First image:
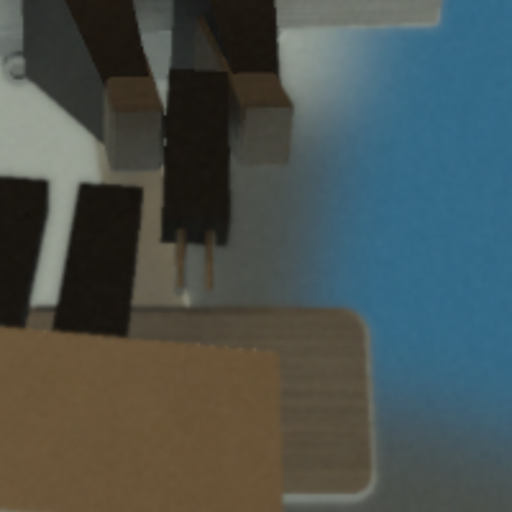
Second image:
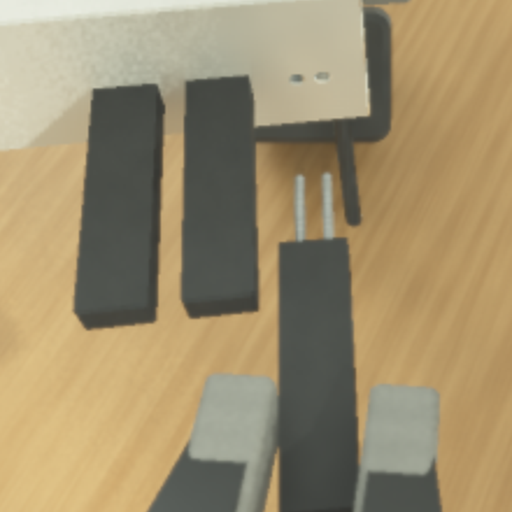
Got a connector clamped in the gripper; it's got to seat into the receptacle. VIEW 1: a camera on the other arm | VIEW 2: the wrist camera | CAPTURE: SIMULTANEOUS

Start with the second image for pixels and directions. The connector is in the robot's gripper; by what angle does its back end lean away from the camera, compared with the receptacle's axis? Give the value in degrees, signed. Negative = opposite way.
-1.0

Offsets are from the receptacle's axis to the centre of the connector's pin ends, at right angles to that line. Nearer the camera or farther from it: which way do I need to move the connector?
Nearer the camera.

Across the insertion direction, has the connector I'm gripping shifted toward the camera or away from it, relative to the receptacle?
It has shifted away from the camera.

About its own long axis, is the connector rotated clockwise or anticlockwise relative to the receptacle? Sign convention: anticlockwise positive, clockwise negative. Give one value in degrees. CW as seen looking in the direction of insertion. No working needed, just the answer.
0.0

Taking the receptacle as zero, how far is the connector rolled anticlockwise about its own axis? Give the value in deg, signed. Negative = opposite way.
0.0

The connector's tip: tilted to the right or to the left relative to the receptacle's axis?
right

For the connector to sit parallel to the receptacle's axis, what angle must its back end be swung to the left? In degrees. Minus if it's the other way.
-1.9
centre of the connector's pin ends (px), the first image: (195, 292)
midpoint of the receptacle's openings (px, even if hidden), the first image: (193, 404)
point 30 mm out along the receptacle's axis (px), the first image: (205, 165)
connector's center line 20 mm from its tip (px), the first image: (196, 149)
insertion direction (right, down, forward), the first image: [-0.10, 0.68, -0.72]
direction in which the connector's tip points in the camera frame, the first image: [-0.07, 0.67, -0.74]
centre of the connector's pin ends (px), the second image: (313, 177)
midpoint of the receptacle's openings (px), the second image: (309, 78)
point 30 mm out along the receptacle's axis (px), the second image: (329, 361)
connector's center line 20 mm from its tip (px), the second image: (317, 376)
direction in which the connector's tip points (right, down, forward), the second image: [-0.09, -0.81, 0.58]
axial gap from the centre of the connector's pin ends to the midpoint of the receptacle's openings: 10.6 mm
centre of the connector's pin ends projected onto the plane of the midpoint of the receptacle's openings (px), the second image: (307, 89)
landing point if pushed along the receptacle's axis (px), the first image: (189, 389)

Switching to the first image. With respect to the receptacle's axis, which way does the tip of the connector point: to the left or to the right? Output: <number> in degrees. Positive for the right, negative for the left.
1.9
